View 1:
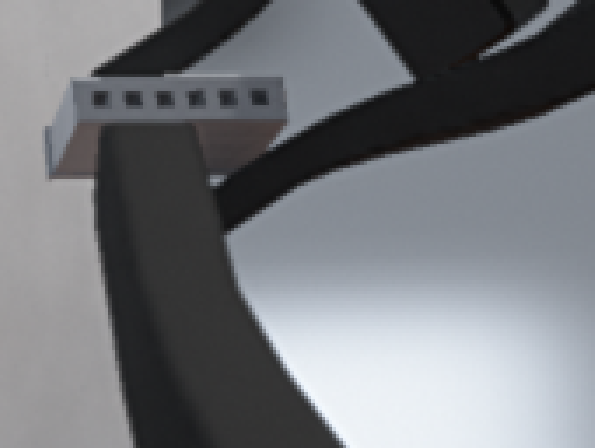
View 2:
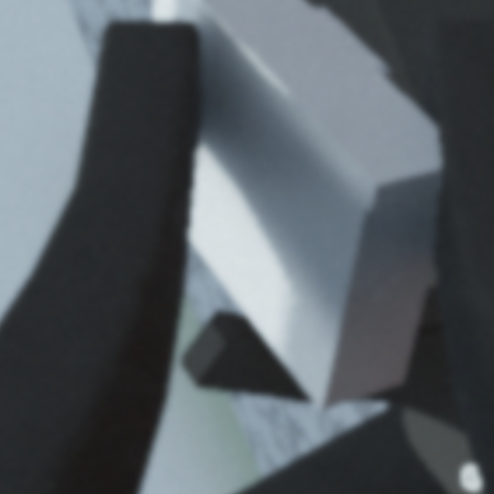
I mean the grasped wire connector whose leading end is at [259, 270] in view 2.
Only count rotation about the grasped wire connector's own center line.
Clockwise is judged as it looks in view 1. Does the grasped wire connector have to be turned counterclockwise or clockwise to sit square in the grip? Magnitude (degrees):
31.7° counterclockwise
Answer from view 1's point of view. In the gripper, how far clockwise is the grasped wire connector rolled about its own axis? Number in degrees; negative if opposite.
31.7
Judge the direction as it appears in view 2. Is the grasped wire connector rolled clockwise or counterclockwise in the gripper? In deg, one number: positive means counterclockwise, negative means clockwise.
31.7
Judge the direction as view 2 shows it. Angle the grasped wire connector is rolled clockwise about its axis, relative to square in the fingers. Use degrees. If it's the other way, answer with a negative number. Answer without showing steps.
-31.7
